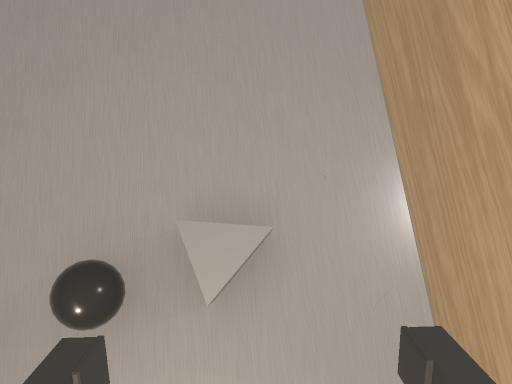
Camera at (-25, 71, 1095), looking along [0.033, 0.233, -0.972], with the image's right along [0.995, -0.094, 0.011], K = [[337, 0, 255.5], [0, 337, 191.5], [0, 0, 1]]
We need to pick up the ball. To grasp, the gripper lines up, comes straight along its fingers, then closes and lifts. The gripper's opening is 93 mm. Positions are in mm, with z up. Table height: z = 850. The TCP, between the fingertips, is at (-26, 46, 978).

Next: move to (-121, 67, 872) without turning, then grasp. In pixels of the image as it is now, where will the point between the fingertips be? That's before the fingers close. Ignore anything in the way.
(99, 293)

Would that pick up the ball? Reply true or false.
true

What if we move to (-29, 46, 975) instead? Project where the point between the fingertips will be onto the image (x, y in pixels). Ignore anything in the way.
(246, 352)

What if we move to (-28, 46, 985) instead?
(247, 360)
